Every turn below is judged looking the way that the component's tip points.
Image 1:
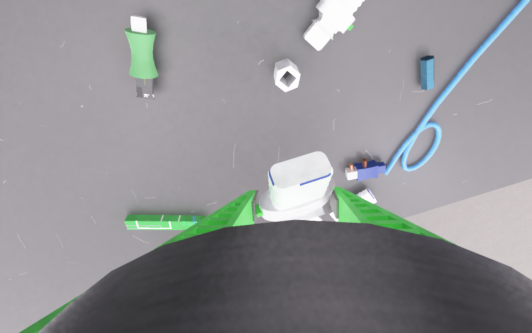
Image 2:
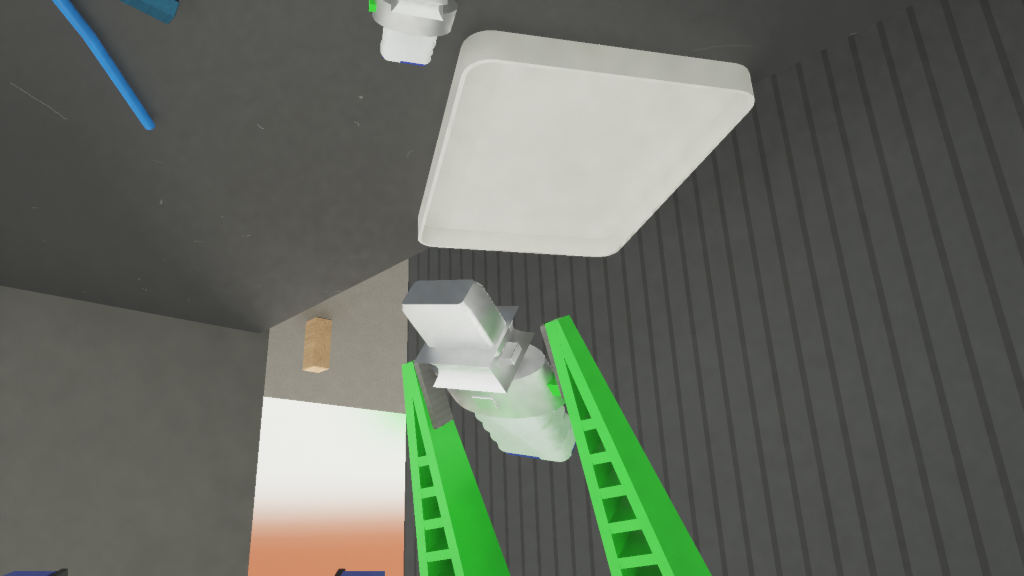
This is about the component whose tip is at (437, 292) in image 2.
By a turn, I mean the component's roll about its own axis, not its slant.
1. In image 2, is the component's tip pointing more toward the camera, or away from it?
Toward
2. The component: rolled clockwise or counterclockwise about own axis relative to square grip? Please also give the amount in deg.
18.1° counterclockwise
